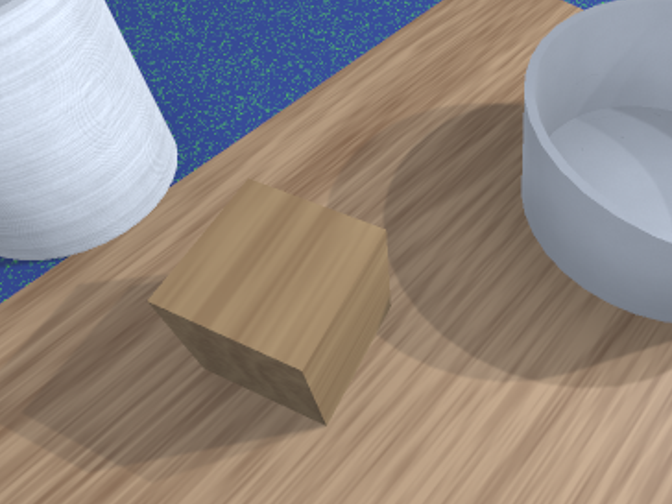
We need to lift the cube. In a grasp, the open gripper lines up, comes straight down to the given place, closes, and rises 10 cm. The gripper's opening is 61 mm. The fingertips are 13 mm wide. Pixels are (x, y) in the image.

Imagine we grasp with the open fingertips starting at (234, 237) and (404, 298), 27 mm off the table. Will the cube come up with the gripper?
Yes
